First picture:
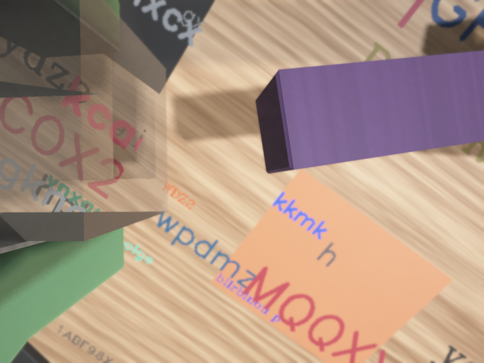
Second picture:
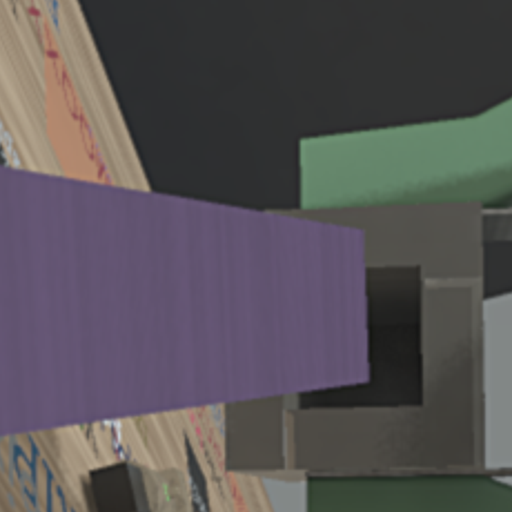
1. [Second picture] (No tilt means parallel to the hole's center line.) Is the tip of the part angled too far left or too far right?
Too far right

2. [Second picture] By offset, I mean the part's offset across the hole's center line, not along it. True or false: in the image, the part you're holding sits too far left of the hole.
True

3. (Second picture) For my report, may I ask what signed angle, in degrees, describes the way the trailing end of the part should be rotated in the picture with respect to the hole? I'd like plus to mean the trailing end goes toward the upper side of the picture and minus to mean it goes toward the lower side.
+8°

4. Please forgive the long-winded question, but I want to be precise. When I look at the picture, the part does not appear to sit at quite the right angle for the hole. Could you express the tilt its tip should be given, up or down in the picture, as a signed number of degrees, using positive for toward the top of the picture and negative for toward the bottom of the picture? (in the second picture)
-8°
